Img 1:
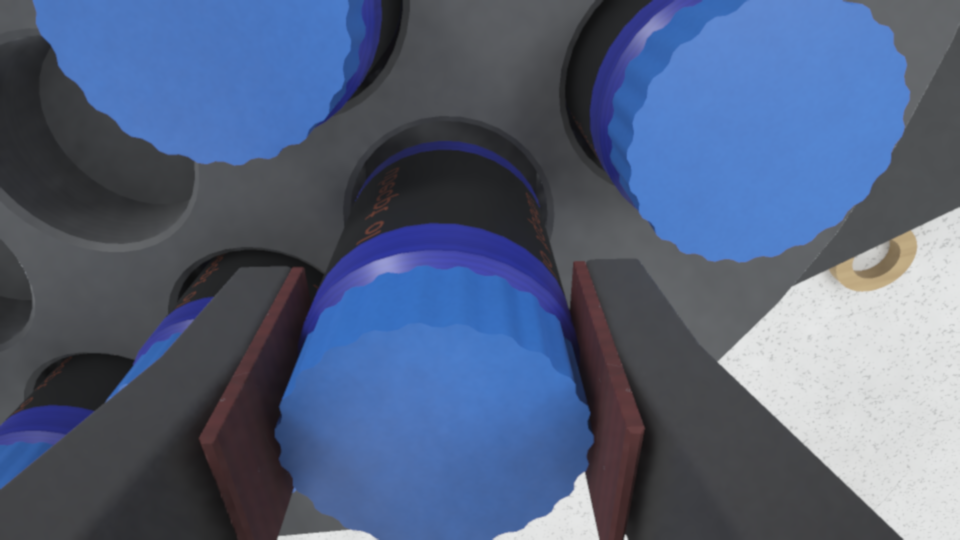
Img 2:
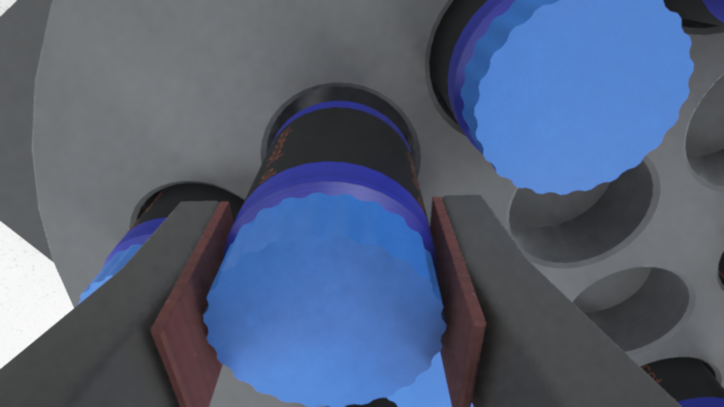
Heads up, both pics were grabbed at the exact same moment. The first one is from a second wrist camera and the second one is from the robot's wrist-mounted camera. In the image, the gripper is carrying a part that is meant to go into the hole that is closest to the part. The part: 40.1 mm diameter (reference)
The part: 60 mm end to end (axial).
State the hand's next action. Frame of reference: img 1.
It's lined up and straight, so slide it straight in.
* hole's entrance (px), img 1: [449, 221]
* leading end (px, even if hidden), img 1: [448, 229]
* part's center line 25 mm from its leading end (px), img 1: [444, 292]
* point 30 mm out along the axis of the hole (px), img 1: [445, 295]
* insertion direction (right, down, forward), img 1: [-0.02, -0.50, 0.86]
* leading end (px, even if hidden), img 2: [340, 168]
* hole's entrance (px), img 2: [340, 162]
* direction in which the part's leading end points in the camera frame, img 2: [0.00, -0.51, 0.86]
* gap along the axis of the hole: 0.40 cm
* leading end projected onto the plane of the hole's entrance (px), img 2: [341, 162]
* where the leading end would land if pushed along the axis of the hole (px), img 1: [448, 221]
